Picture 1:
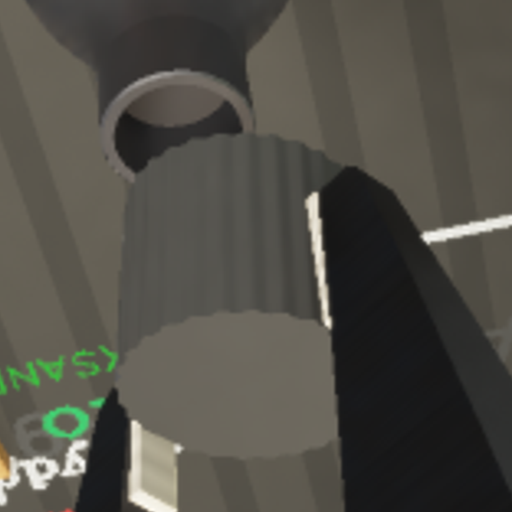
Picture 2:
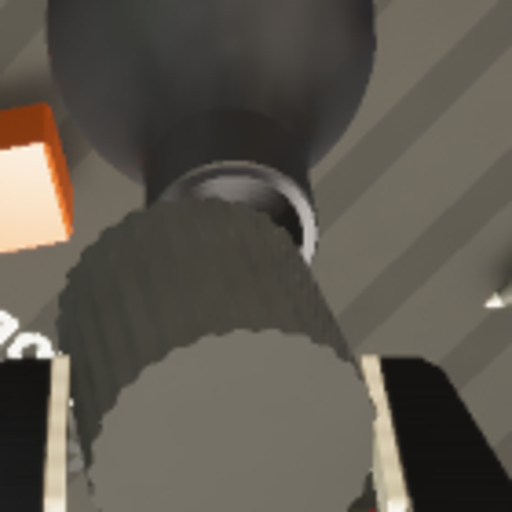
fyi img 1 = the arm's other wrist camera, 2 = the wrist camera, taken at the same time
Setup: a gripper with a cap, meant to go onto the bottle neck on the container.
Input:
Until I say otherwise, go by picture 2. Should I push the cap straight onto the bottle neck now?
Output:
No. Tilt the cap's tail end 10 degrees to the left, pivoting on its leading end. Move the cap 5.0 mm to the right and 3.0 mm further from the camera. Then slide it straight on.

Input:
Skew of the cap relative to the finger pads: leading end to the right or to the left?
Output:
Left
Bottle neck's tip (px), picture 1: (178, 135)
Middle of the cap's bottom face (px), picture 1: (242, 210)
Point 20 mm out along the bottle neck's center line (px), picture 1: (192, 275)
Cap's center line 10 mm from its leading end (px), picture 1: (244, 300)
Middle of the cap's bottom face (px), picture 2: (184, 309)
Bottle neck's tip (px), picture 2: (232, 237)
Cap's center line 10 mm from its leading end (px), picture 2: (210, 382)
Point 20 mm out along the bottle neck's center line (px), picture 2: (247, 377)
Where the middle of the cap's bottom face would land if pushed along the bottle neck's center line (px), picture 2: (179, 215)
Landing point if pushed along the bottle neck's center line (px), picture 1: (227, 115)

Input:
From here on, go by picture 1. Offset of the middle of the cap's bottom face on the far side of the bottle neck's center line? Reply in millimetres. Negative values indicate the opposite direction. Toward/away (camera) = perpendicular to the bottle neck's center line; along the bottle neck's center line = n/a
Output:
-1.9

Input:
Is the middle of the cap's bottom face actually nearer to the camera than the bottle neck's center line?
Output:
Yes
